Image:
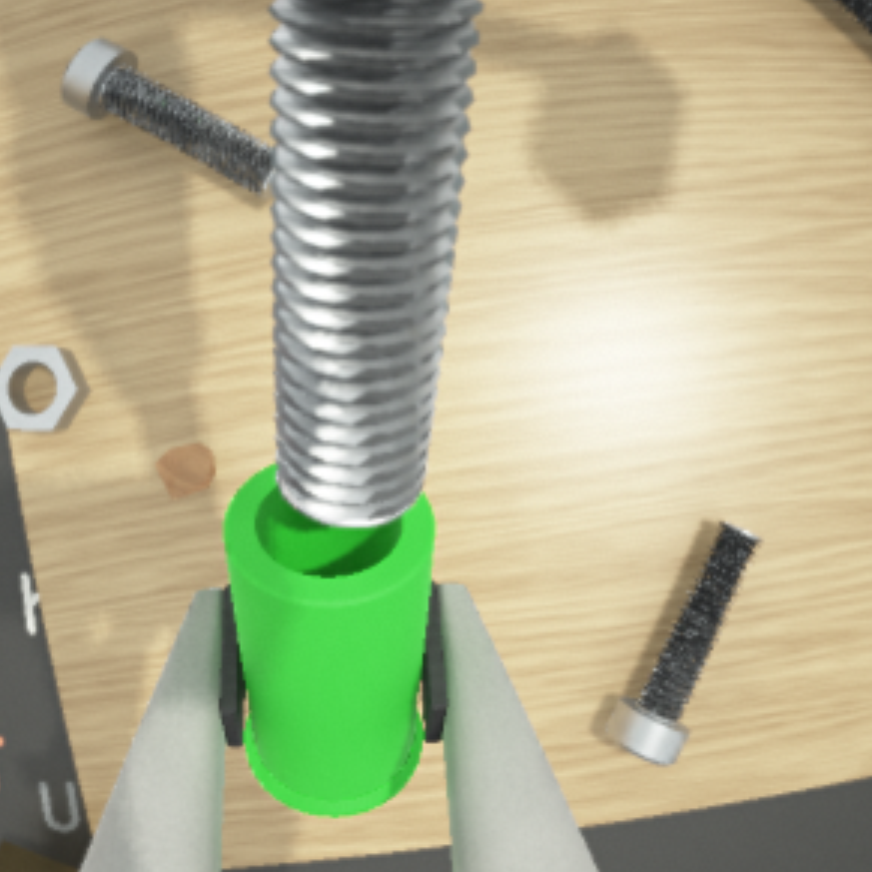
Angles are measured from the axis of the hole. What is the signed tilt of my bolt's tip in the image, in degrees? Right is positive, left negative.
-2°
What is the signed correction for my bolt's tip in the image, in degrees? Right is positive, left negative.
2°
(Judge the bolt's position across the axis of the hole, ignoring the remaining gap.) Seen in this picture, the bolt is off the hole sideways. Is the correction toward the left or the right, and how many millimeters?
Toward the left, 2 mm
